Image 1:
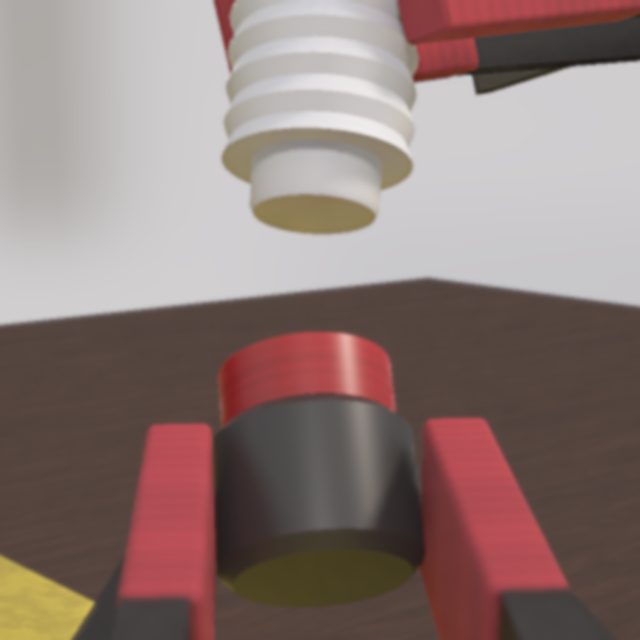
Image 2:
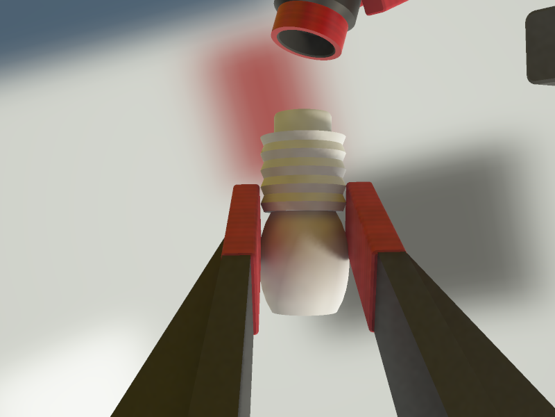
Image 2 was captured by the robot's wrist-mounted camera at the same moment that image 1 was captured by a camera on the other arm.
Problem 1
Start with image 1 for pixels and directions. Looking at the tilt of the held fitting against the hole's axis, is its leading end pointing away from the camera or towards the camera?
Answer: Away
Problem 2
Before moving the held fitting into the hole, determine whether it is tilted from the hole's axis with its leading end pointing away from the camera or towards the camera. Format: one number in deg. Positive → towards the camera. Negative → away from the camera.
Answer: -13
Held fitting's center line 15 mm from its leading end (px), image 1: (321, 88)
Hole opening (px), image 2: (306, 44)
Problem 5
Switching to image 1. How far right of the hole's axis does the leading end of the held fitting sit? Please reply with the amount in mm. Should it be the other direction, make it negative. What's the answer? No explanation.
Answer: 2.8
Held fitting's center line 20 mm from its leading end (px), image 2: (303, 192)
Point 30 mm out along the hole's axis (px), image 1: (283, 144)
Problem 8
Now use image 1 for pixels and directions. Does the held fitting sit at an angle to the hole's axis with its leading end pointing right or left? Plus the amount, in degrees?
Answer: Left, 8°
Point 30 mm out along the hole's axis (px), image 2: (276, 154)
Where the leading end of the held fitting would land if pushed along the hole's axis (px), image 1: (328, 359)
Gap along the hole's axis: 18.2 mm
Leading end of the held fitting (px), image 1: (314, 215)
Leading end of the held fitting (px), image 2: (302, 114)
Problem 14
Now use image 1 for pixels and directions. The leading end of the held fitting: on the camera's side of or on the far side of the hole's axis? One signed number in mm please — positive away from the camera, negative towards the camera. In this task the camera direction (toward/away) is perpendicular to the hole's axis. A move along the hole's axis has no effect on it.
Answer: -2.8
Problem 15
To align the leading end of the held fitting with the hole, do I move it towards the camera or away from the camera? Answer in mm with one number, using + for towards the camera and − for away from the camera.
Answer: -2.8
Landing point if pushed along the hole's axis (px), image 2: (320, 48)
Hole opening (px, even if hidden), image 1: (304, 373)
